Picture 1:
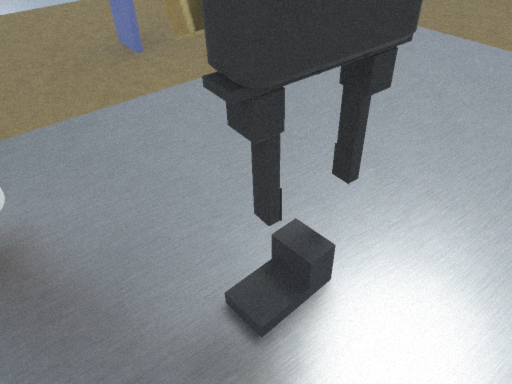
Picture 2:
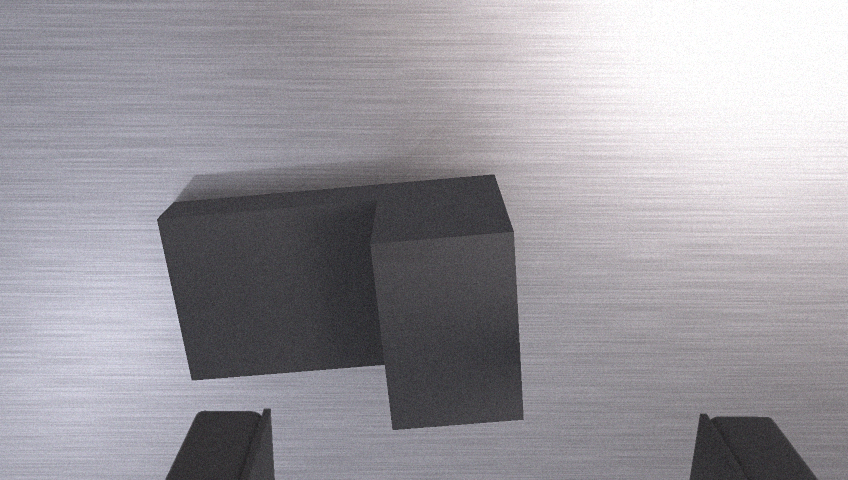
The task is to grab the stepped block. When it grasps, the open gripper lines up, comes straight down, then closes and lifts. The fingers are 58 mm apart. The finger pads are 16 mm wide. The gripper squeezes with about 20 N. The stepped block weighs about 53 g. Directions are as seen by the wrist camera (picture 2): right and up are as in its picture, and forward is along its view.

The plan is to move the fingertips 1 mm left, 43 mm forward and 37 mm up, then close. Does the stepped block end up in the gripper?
Yes

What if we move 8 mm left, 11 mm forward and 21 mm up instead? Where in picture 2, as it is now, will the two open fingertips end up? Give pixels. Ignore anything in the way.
(238, 299) and (618, 304)

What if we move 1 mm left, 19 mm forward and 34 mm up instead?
(288, 214) and (643, 219)
